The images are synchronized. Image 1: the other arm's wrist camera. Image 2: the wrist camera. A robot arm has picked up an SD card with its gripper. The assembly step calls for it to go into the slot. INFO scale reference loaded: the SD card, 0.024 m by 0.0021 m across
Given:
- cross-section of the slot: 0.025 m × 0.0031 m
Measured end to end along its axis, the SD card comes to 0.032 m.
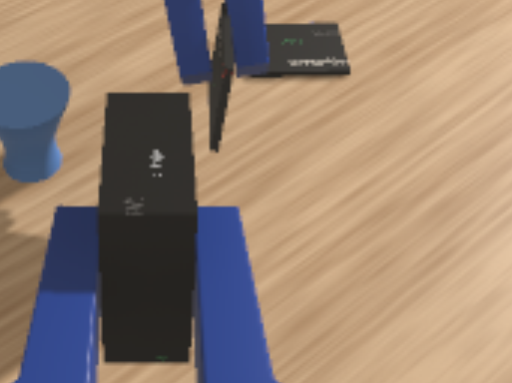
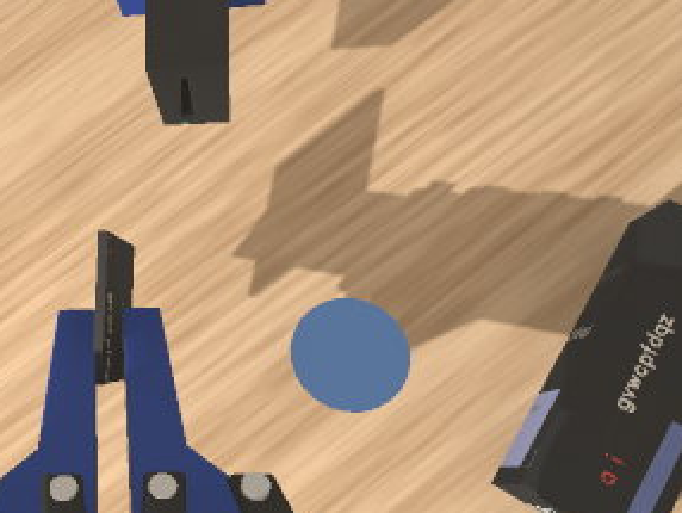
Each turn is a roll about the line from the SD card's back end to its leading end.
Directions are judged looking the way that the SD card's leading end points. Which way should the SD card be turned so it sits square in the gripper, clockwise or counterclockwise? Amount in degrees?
Clockwise, 16°
